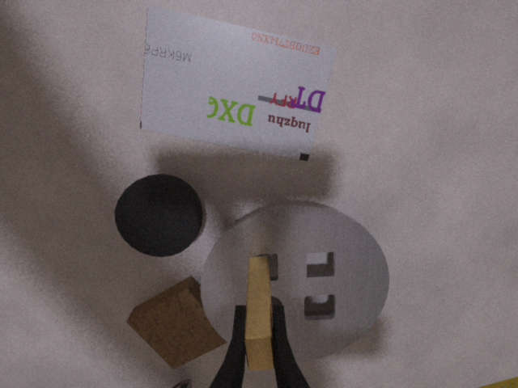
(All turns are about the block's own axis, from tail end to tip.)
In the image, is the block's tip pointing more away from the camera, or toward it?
away
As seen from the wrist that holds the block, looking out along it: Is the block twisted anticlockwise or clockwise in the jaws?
anticlockwise
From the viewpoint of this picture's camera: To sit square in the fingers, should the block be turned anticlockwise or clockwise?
clockwise
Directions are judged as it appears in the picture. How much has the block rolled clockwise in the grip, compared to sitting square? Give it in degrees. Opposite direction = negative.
-6
